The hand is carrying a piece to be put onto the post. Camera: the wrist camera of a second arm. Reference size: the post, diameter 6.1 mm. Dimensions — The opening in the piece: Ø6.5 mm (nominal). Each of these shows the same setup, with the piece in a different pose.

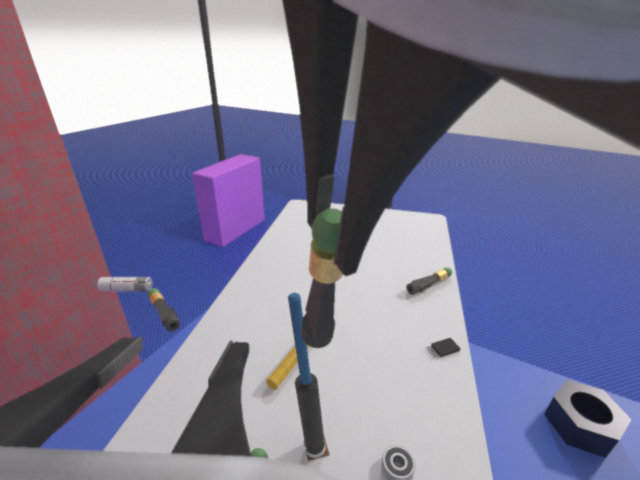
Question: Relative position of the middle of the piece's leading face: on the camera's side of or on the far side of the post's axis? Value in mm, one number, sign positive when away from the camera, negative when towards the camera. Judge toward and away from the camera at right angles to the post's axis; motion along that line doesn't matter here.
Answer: -28

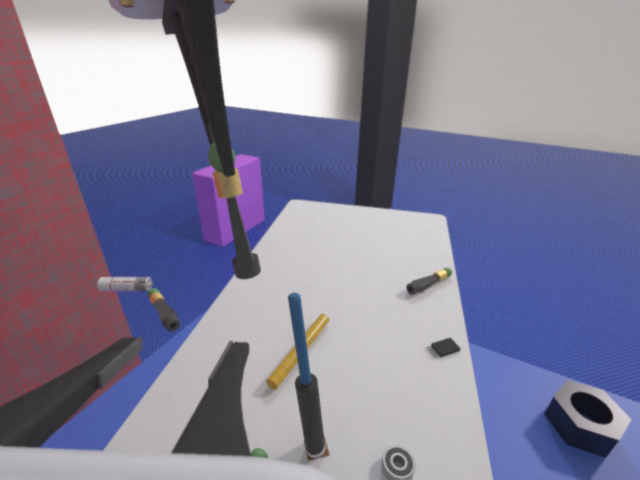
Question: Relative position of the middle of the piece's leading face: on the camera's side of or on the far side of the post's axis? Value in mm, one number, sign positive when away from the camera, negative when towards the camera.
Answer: 18

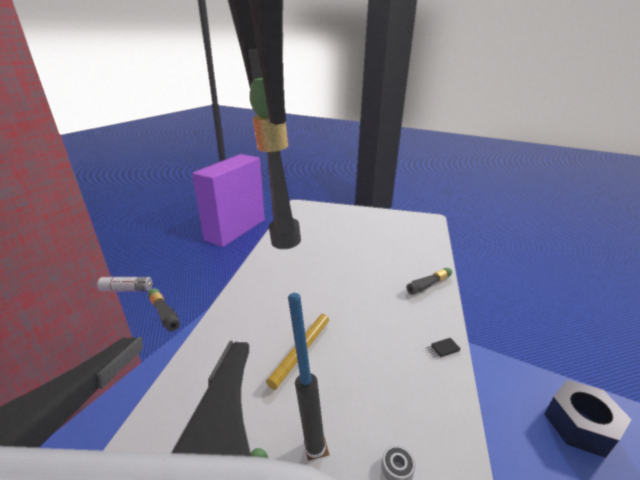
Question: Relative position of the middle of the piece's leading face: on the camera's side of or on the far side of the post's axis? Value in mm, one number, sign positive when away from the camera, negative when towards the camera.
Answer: 0

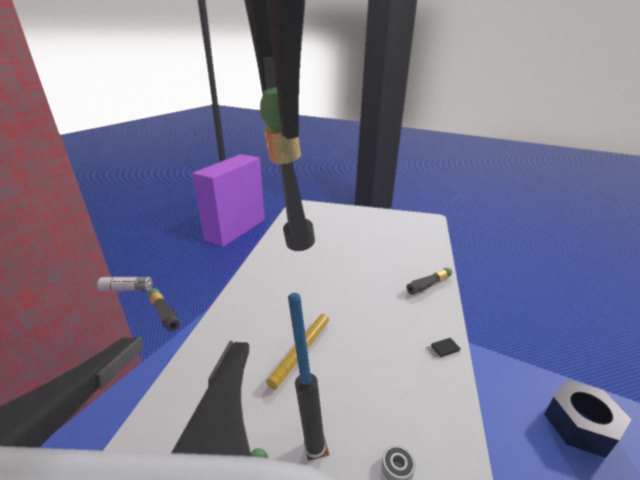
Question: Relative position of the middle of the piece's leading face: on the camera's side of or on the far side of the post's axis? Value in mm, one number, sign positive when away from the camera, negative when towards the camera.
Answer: 2

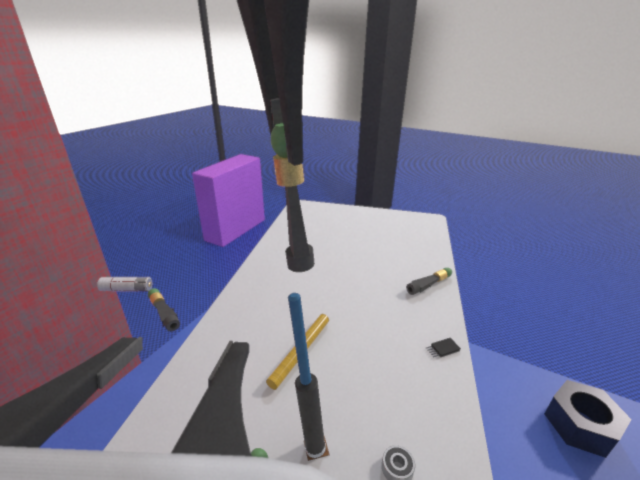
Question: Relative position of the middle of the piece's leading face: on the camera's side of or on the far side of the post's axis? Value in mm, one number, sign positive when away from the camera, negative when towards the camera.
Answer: 6

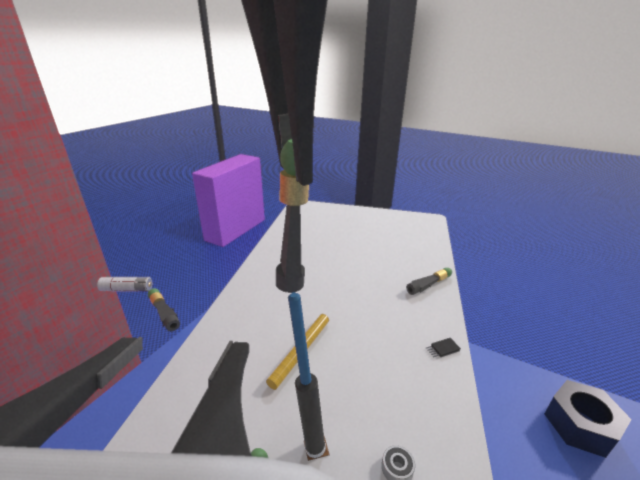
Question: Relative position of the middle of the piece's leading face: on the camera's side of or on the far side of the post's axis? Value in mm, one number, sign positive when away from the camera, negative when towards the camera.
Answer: -3
